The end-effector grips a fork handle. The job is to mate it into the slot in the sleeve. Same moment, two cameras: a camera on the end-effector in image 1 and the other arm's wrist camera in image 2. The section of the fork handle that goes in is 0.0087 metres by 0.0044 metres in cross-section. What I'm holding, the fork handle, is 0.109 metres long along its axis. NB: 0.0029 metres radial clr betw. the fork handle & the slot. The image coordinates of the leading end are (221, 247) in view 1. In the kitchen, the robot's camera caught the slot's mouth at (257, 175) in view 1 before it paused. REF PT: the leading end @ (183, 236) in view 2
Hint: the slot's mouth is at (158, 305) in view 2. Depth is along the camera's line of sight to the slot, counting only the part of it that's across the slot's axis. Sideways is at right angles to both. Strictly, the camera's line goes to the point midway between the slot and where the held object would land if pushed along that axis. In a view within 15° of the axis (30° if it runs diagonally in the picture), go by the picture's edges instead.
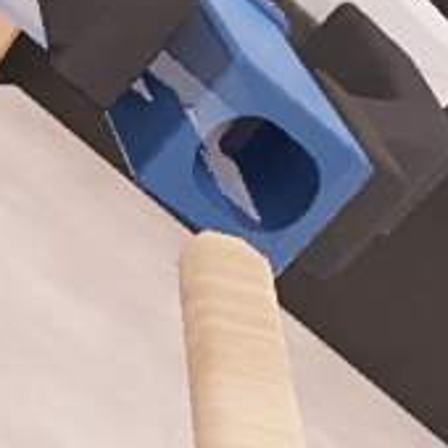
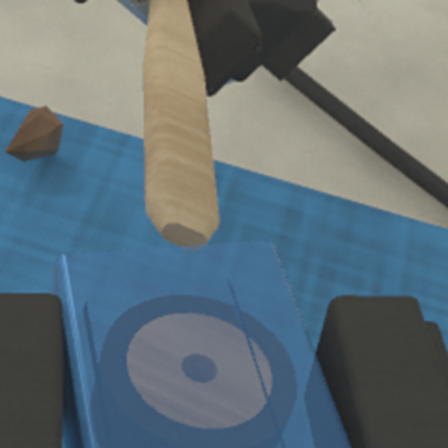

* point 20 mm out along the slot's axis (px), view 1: (314, 277)
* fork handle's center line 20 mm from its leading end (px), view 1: (237, 359)
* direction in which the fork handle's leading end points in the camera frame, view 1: [-0.03, -0.63, 0.78]
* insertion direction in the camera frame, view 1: [-0.21, -0.65, 0.73]
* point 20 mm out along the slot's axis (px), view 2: (124, 172)
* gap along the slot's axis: 13.9 mm
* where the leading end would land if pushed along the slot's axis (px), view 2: (211, 332)
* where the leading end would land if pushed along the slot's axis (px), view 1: (187, 178)

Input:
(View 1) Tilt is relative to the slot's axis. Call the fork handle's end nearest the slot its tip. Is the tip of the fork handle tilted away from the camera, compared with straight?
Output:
Yes

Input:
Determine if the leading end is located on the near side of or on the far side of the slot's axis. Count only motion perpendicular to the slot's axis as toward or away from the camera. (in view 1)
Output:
near side

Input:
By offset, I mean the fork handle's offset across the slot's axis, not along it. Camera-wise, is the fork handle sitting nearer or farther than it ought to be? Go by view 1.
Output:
nearer

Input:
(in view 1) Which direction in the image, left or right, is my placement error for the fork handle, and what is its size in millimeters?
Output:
Left, 6.2 mm

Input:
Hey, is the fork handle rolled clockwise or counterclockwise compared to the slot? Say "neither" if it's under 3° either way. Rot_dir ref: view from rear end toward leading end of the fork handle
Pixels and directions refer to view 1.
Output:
counterclockwise
